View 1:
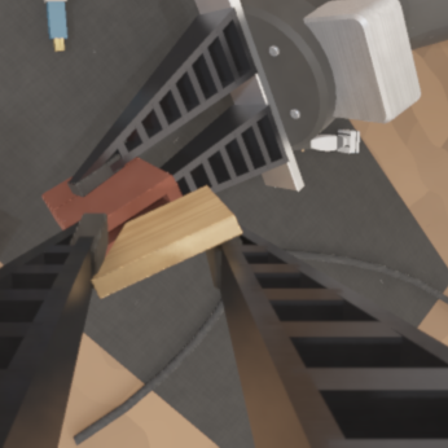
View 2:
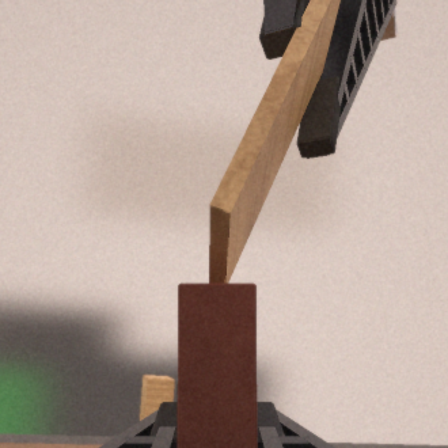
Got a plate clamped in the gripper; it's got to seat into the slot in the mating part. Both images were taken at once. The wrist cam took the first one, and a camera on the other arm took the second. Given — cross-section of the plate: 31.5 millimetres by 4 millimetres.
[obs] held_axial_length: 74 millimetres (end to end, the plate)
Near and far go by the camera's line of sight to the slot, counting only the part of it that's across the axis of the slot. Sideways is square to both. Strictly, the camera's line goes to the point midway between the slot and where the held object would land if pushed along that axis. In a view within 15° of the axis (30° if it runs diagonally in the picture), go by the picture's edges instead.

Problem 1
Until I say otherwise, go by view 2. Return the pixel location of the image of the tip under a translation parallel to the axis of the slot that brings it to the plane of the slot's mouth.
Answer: [218, 288]
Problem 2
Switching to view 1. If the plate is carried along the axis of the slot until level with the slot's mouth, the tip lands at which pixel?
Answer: [160, 203]
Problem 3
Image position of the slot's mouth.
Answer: [133, 222]
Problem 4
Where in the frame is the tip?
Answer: [168, 209]
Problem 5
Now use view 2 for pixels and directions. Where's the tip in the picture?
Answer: [218, 254]
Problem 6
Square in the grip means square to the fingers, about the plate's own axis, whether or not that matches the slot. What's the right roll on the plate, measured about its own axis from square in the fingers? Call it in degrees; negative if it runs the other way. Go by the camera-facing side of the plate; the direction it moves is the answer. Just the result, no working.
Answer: 25
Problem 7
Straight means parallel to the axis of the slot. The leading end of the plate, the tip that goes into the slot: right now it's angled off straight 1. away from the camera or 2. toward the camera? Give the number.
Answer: 2
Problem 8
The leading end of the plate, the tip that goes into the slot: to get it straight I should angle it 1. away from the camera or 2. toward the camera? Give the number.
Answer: 1
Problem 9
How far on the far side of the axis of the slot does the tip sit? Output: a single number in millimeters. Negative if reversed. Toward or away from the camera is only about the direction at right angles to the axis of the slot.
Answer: -12.0
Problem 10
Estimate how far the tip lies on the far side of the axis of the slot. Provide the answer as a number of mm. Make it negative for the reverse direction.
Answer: -12.0
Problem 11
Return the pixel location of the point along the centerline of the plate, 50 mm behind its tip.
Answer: [297, 84]
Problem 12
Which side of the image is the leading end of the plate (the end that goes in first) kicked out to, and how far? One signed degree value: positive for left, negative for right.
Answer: 22°
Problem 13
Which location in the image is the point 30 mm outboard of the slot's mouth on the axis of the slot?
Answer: [217, 165]
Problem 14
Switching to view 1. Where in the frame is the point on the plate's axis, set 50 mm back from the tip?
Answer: [167, 235]
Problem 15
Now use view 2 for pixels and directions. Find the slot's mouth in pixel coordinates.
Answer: [217, 294]
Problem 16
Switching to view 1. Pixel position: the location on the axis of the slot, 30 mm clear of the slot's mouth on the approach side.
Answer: [170, 254]
